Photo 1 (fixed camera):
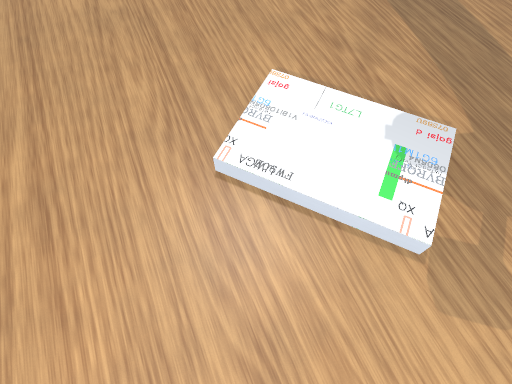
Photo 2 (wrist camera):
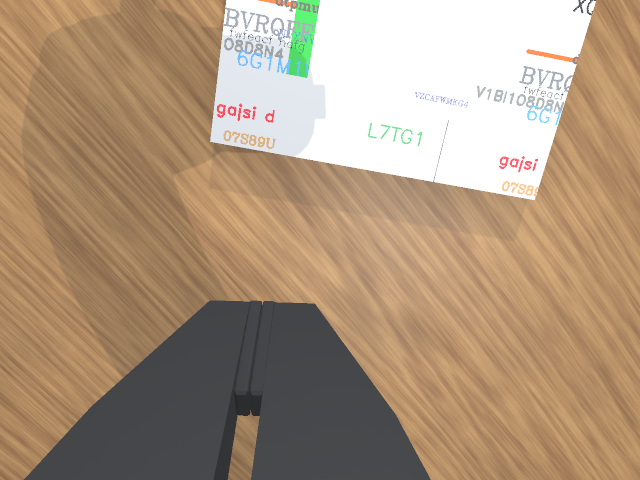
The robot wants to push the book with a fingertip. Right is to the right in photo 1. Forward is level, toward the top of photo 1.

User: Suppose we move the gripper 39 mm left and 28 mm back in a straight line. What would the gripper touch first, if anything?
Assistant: Nothing
